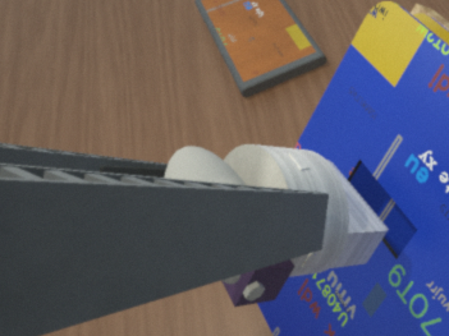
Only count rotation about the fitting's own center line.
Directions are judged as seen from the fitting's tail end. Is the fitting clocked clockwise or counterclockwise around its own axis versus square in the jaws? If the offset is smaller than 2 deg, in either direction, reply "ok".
clockwise
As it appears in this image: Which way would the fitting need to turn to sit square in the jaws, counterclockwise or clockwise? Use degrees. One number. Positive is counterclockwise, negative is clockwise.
31
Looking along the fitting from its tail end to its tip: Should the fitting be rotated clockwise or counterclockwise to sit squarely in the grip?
counterclockwise
